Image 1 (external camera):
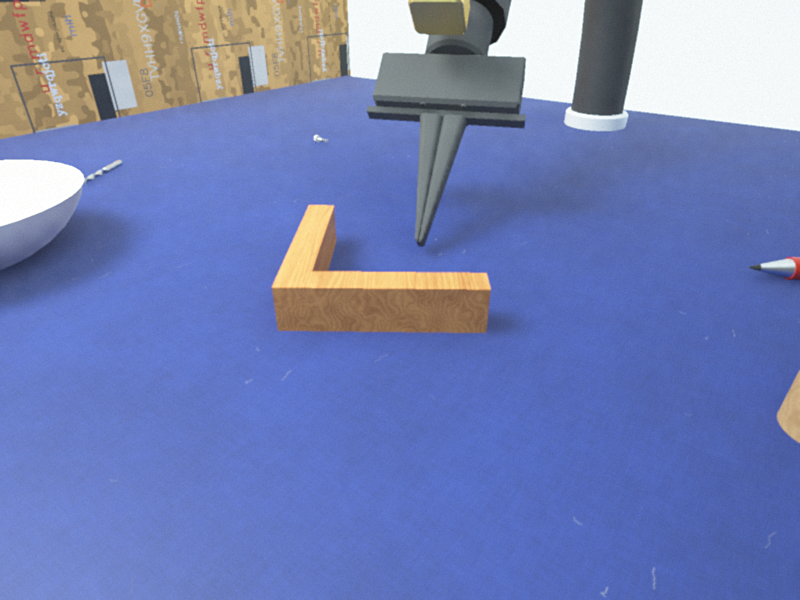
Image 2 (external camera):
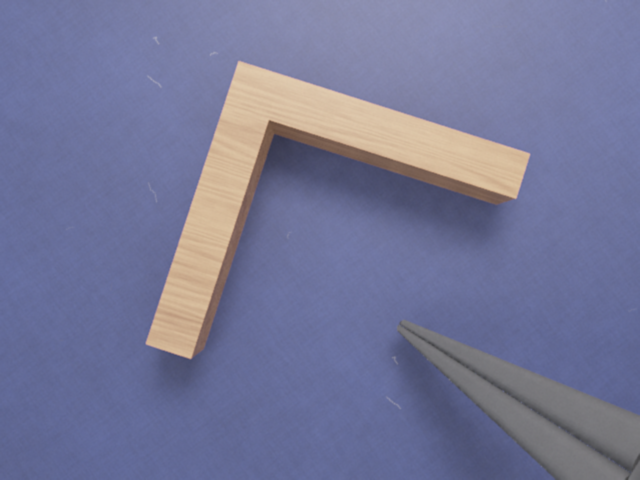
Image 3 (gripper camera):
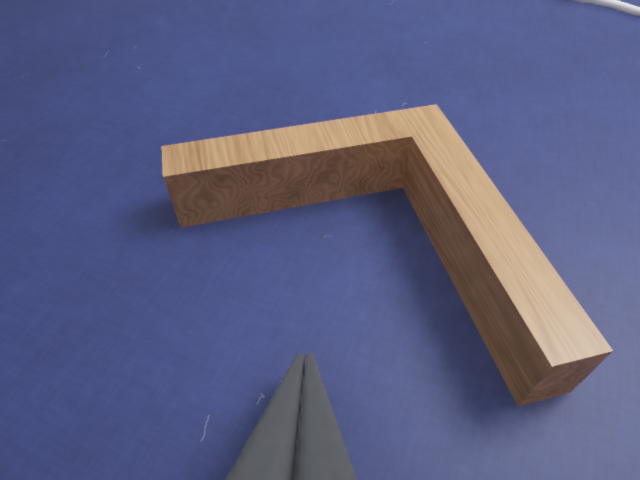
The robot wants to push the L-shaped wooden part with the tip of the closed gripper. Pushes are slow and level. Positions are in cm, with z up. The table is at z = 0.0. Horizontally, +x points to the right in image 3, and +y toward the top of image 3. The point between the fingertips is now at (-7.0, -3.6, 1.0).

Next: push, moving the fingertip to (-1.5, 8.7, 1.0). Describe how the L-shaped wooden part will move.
It slides along with almost no turn.

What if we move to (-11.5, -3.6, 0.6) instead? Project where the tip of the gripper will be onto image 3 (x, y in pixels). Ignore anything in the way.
(175, 376)
